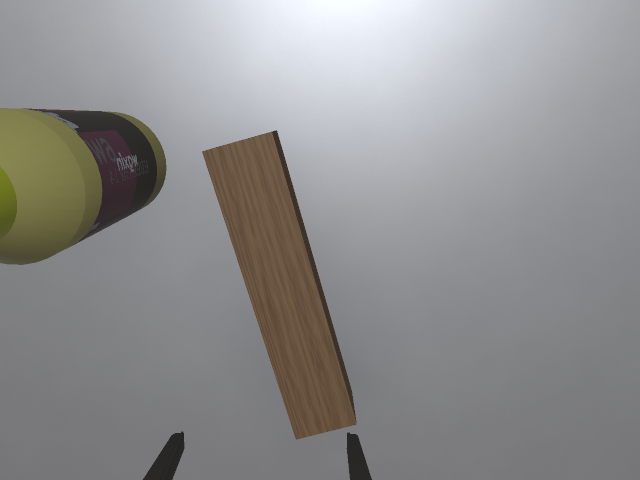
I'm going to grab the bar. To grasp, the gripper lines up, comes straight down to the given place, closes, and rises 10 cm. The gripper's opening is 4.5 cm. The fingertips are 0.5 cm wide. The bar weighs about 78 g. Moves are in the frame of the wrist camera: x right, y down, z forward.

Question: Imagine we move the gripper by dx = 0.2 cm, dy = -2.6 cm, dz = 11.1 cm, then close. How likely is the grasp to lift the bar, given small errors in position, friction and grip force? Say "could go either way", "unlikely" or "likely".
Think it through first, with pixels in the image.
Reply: Open fingertips: [247, 298] and [337, 299]
Their height above the table: 0.5 cm
Way in: clear.
The fingers overlap it by 2.5 cm from their tips.
Width at the pads: 3.2 cm
Once gripped, the pads press on it about 15° from head-on.
Weight: about 78 g
Center of mass: [286, 286], 1.1 cm horizontally from the middle of where it's gripped
The pads can hold that.
Answer: likely
